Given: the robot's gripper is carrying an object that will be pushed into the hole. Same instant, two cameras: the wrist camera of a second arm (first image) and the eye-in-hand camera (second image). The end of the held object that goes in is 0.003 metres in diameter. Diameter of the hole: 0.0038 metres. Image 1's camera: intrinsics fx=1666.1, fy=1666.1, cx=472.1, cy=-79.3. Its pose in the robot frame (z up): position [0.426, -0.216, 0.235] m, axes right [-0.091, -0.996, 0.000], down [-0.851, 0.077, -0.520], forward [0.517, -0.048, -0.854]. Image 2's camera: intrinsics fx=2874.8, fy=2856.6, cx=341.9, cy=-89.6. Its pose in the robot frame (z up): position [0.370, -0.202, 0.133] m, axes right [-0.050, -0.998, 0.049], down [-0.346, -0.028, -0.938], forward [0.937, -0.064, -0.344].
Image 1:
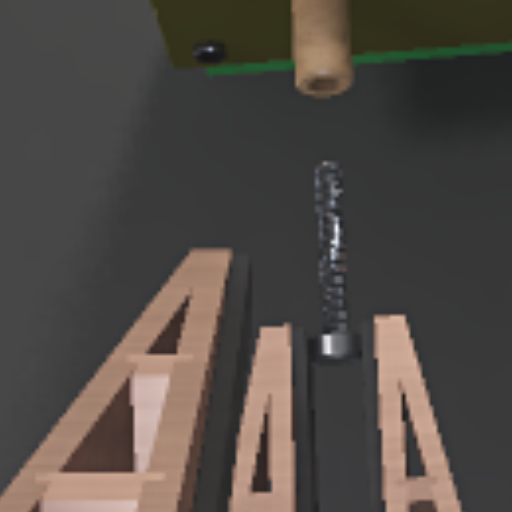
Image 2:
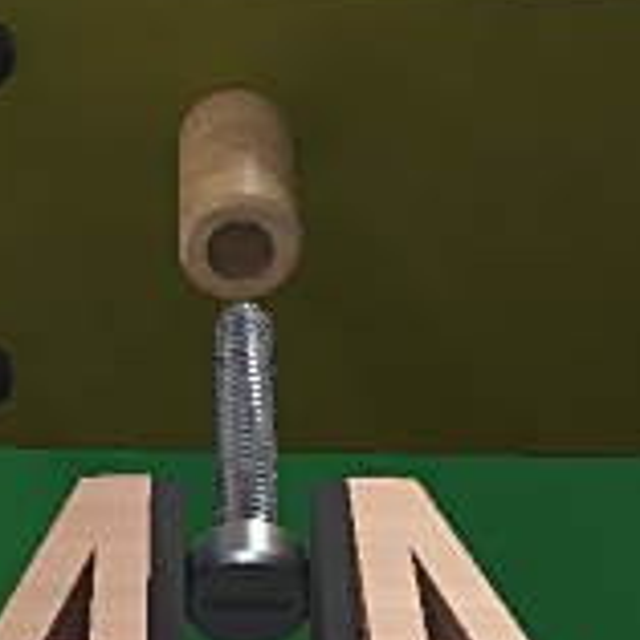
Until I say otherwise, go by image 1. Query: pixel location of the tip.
(328, 166)
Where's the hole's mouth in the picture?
(324, 85)
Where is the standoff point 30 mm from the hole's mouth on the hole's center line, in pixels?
(337, 341)
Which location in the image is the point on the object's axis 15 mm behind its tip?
(334, 301)
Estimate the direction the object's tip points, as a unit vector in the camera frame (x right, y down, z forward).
[-0.08, -0.91, 0.41]
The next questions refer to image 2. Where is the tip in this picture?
(244, 326)
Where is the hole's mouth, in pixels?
(239, 251)
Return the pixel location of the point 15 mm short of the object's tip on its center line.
(246, 513)
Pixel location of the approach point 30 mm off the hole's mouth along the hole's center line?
(251, 555)
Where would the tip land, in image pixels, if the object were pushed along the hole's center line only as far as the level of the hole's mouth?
(241, 233)
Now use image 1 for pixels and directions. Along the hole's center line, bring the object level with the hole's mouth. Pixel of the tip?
(323, 81)
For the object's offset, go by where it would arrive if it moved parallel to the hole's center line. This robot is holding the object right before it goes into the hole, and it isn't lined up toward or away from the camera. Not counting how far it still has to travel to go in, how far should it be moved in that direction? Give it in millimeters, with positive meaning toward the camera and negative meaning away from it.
-1.1 mm
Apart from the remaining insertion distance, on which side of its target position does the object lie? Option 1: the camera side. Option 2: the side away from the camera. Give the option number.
1
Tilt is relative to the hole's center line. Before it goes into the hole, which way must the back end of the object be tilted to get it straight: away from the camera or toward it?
The back end must be tilted 7° toward the camera.
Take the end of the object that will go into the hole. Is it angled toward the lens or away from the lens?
Toward the lens
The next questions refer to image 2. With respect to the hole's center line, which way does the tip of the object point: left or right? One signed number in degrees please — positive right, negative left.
1
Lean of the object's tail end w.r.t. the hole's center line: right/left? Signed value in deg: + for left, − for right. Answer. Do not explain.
1
